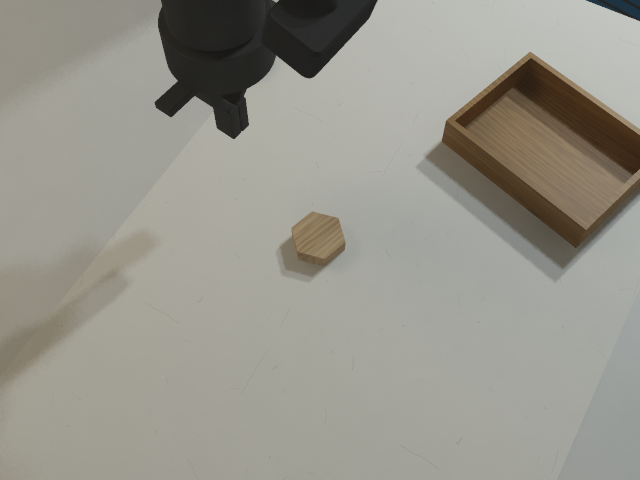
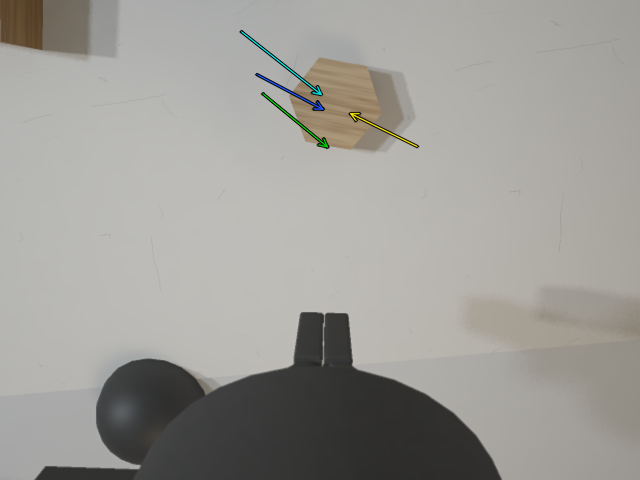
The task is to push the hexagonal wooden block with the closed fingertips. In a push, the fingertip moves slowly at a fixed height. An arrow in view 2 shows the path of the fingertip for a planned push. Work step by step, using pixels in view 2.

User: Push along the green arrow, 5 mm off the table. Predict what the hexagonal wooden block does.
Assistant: Center of mass: (335, 104)
Path: (262, 93) to (327, 146)
Looking along the push, its line passes 16 mm right of the center of mass.
Pushing on the right turns it counterclockwise.
Answer: It slides, and turns counterclockwise by about 55° (seen from above).
